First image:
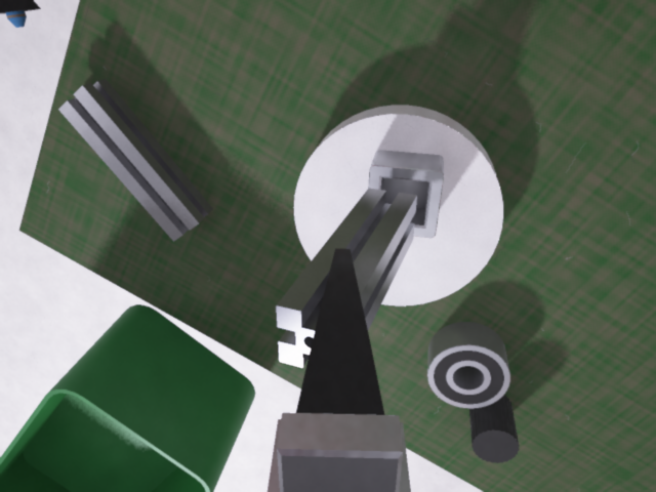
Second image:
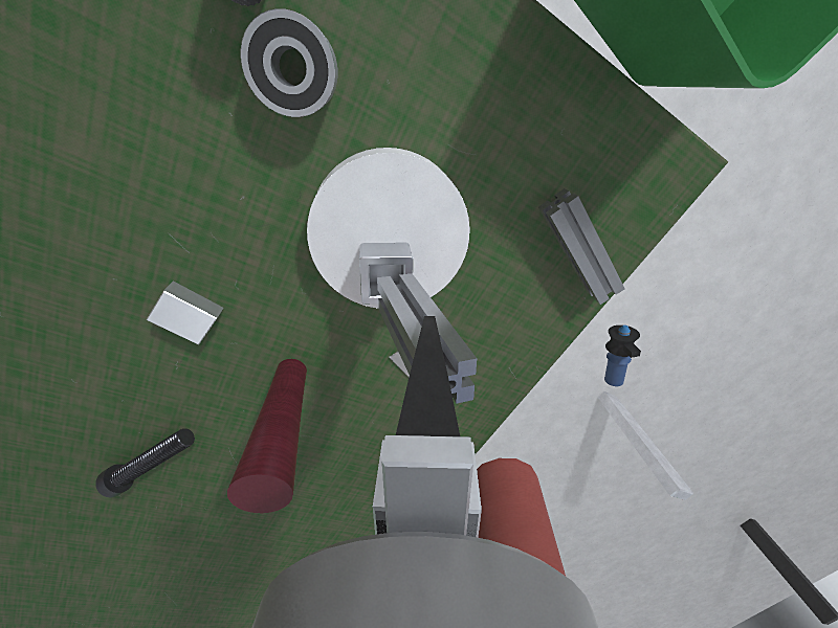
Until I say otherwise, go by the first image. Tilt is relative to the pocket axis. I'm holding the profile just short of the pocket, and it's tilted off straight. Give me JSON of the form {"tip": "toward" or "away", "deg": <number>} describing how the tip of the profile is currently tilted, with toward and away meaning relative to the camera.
{"tip": "toward", "deg": 4}

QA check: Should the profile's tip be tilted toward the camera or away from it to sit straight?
The tip should be tilted 4° away from the camera.

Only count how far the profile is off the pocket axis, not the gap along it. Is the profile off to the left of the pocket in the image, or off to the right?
It's off to the left.

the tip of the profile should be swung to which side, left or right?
left

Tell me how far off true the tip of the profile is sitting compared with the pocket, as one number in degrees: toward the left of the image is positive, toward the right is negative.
-10°
